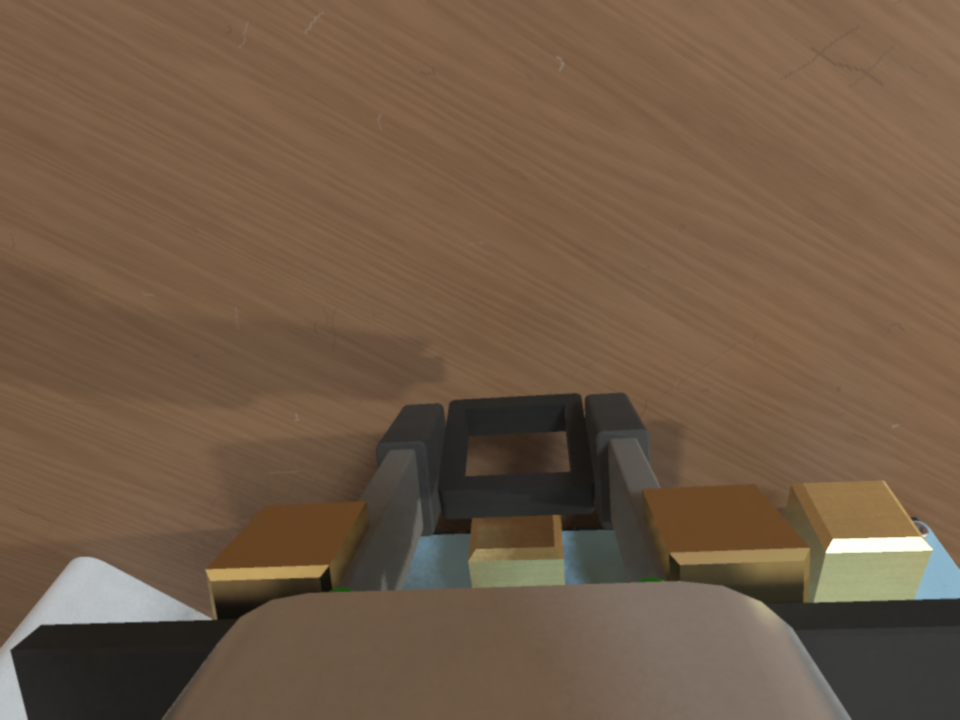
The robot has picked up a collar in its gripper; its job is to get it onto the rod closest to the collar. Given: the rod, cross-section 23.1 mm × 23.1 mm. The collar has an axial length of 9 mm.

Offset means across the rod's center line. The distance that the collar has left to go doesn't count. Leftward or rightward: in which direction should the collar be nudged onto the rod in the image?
Leftward
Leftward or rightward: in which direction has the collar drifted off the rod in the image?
Rightward
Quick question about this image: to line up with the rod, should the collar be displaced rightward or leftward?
It should be displaced leftward.
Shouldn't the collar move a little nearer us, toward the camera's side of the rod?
Yes
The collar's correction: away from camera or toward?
Toward the camera.
